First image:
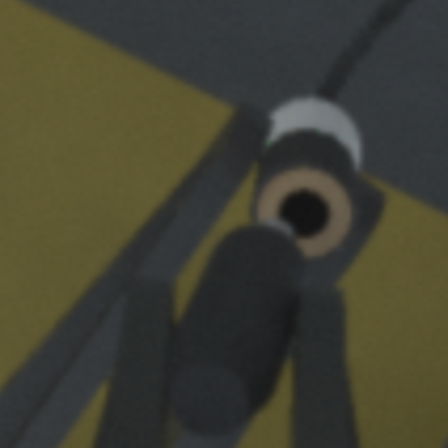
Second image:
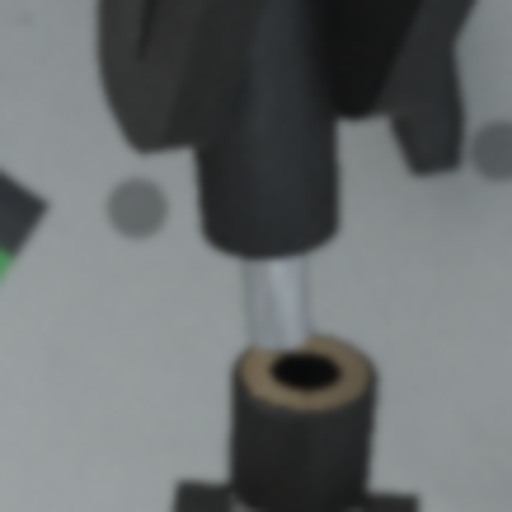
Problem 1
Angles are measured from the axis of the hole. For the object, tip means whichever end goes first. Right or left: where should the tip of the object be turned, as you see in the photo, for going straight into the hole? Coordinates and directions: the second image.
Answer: left
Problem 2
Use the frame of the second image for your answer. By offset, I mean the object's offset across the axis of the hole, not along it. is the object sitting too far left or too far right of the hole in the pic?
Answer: too far left
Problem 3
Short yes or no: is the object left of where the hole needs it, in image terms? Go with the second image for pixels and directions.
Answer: Yes
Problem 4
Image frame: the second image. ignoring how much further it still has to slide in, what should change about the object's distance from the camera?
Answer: make it farther
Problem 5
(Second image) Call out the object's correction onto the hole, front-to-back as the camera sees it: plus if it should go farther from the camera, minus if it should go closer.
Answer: +2.8 mm
